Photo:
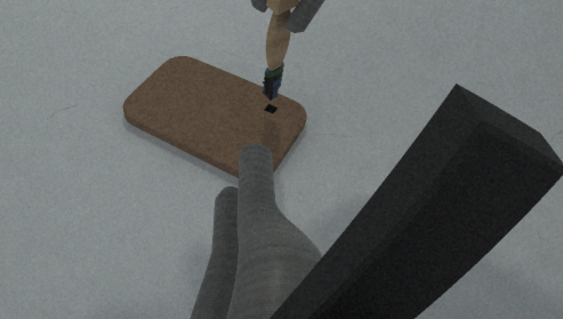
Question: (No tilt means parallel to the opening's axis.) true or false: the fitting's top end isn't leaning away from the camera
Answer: true

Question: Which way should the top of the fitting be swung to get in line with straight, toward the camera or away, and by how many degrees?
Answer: Away from the camera, 9°

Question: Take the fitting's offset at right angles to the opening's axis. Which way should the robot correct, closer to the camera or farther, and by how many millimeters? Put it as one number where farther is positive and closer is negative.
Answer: +2 mm

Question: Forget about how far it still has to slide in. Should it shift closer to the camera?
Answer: No

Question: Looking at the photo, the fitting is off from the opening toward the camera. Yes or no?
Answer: Yes
